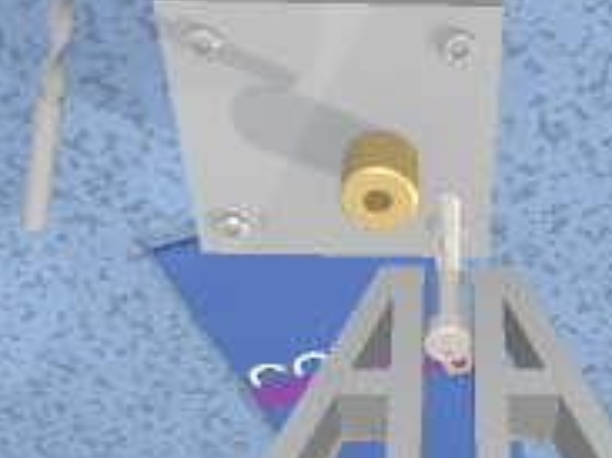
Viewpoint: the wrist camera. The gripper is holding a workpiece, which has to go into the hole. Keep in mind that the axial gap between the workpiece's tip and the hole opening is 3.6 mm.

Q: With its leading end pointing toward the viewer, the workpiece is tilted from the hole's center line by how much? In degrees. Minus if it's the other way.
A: 0
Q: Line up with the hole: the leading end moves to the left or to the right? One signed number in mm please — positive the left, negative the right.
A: 9
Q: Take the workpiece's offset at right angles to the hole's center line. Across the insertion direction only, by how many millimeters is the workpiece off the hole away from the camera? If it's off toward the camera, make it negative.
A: -3 mm
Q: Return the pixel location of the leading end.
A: (448, 202)
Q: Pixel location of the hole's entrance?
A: (377, 201)
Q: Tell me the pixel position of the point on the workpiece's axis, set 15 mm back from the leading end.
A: (448, 278)
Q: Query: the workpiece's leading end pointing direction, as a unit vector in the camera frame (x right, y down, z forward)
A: [0.00, -0.72, 0.70]
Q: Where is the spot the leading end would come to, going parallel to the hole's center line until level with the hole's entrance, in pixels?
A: (448, 185)
